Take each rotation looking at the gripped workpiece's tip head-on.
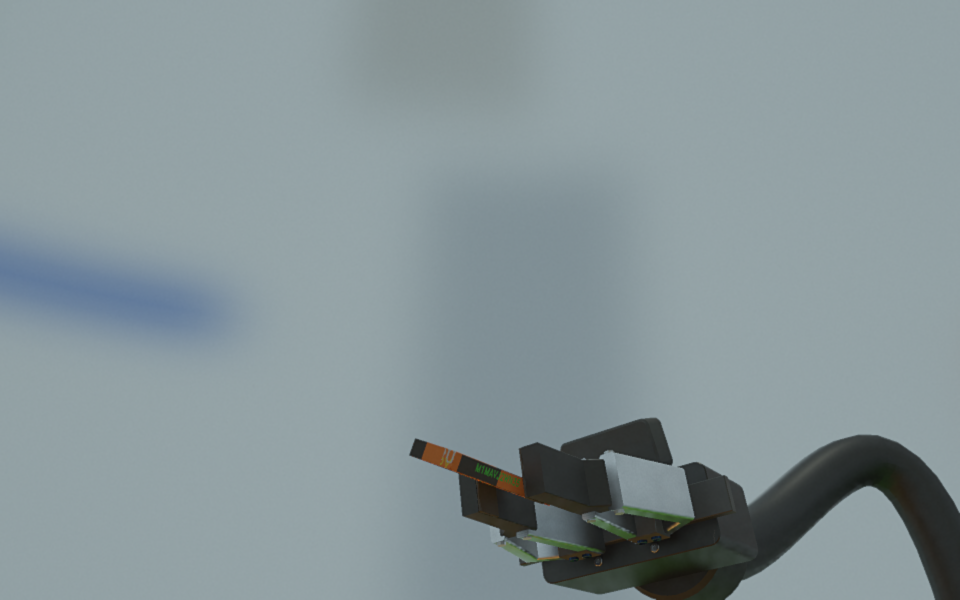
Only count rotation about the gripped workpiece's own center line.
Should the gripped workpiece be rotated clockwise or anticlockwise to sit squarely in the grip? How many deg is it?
30° anticlockwise

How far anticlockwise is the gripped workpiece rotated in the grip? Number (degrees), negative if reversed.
-30
